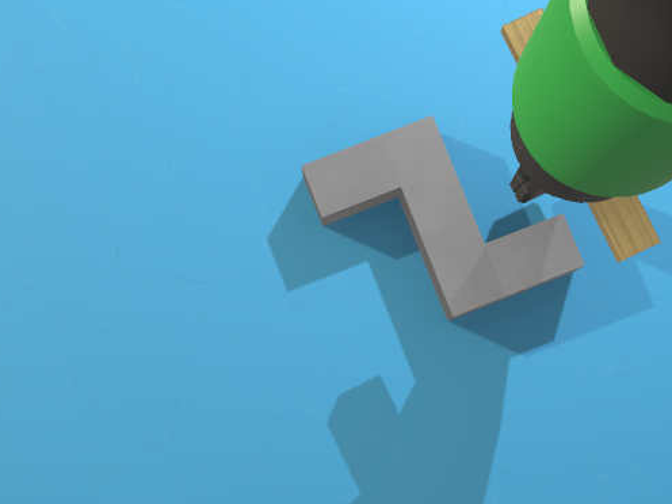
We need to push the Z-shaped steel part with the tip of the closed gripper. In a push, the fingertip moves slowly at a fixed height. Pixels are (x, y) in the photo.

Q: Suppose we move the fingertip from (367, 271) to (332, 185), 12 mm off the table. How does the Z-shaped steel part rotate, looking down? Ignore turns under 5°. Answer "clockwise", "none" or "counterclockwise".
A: clockwise
